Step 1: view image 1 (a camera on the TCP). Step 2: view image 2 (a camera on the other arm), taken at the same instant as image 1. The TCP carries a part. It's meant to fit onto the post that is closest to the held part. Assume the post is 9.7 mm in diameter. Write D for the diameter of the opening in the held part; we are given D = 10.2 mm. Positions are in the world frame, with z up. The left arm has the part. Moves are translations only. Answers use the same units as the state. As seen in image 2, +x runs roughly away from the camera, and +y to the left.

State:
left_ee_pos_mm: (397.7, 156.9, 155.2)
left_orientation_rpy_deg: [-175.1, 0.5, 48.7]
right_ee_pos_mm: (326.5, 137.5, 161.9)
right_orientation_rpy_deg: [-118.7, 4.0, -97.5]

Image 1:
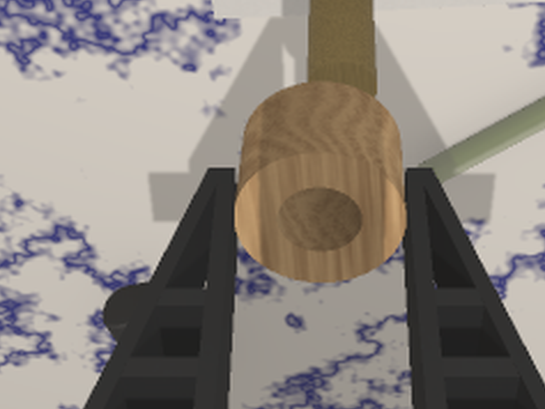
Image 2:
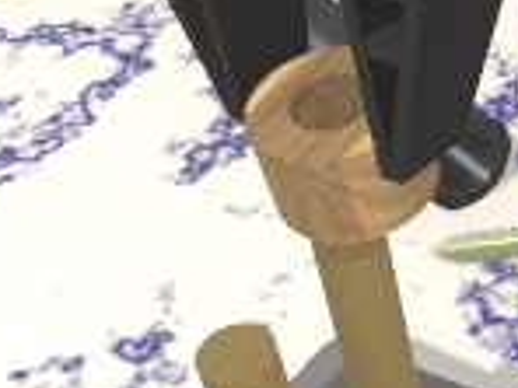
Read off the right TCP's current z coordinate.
161.9 mm
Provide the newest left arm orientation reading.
[-175.1, 0.5, 48.7]
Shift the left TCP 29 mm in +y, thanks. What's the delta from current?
(0.0, 29.0, 0.0)
